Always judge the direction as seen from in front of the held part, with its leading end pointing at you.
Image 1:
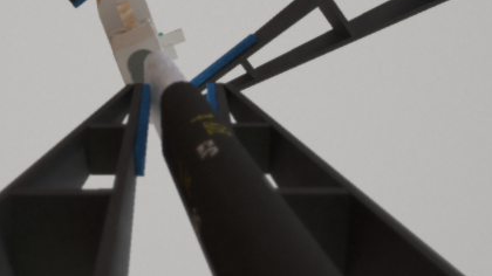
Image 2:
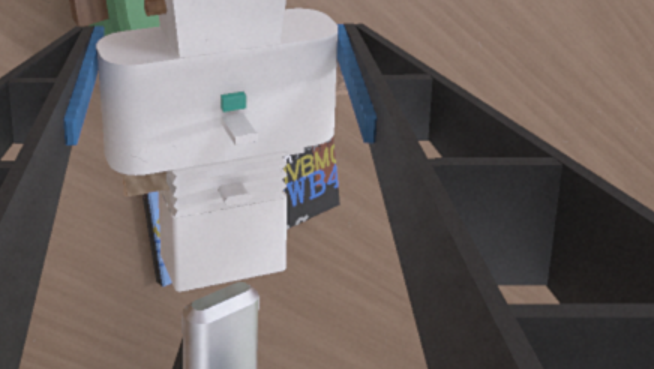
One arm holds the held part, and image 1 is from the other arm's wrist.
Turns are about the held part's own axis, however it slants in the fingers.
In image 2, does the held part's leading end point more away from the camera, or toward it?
Away
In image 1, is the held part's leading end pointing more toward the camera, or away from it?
Toward
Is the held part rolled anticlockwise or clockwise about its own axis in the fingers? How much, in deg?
17° clockwise
